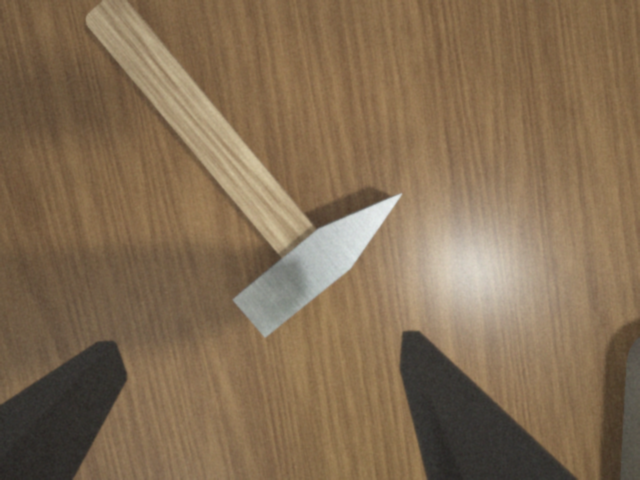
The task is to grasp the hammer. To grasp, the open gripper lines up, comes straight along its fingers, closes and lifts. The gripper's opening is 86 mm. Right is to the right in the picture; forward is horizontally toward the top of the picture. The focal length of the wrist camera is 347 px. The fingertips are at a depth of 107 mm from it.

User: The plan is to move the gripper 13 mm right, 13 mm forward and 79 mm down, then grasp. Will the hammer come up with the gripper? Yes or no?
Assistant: Yes

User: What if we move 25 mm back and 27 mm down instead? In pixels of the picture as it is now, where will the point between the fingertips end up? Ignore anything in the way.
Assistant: [273, 389]

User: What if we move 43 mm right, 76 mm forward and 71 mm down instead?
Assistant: [371, 146]
